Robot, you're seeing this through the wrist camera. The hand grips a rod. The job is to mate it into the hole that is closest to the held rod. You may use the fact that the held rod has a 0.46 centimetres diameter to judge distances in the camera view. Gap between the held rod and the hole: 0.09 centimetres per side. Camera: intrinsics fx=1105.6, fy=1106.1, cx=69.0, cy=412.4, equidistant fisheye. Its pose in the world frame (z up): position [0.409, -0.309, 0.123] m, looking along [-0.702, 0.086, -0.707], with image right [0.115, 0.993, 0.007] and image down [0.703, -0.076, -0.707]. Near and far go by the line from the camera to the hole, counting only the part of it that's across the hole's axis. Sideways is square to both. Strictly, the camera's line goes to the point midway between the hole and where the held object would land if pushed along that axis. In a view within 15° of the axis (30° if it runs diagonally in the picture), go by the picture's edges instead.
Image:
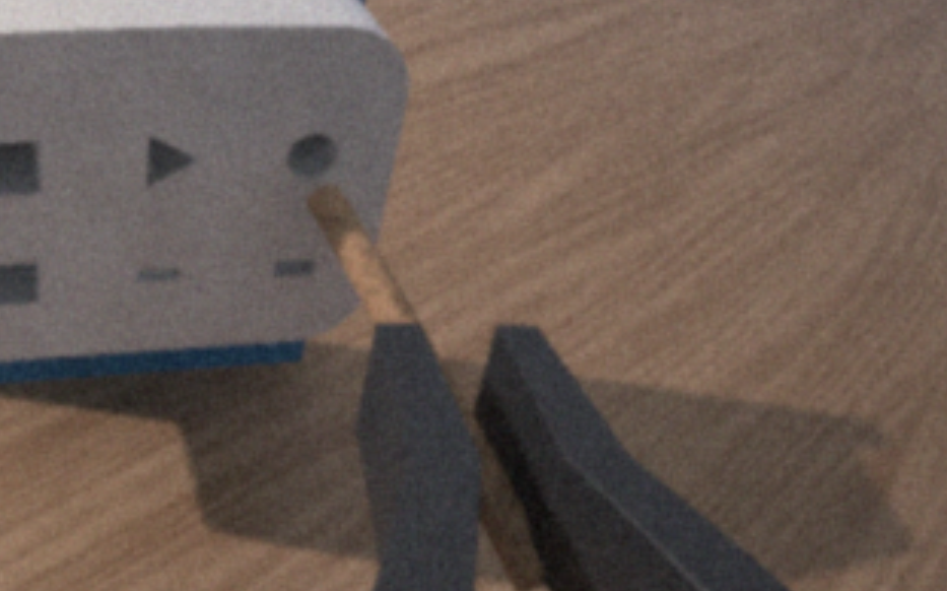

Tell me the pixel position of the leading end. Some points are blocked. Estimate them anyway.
[324, 197]
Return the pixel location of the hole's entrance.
[312, 156]
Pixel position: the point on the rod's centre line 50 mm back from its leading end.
[522, 555]
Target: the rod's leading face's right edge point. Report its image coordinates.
[340, 188]
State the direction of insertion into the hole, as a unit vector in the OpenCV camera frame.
[-0.11, -0.70, 0.70]
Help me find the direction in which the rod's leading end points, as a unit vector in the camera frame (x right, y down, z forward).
[-0.30, -0.81, 0.50]
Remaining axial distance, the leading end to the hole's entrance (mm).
2.9 mm
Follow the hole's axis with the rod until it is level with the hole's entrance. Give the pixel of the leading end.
[317, 184]
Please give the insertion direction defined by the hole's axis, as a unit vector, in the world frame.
[-1.00, 0.00, 0.00]
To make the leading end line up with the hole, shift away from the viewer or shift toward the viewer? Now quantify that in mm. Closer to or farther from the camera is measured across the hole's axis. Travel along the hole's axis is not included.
Toward, 4.1 mm
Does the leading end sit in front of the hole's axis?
No
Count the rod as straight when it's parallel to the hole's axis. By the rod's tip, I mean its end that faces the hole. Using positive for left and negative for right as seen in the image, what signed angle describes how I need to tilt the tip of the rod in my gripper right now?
-3°
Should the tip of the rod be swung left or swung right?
It should be swung right.
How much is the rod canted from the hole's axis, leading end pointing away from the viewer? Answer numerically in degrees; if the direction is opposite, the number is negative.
-17
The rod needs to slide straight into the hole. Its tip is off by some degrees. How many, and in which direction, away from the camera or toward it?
17 degrees, toward the camera.
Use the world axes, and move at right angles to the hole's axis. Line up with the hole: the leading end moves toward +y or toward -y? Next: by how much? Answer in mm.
-y, 1.2 mm
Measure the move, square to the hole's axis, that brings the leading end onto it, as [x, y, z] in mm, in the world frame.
[0.0, -1.2, 4.1]
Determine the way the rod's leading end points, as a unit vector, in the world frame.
[-0.96, -0.20, 0.22]
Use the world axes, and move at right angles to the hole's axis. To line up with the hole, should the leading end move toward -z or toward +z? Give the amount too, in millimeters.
+z, 4.1 mm
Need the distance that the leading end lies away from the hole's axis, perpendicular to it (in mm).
4.2 mm
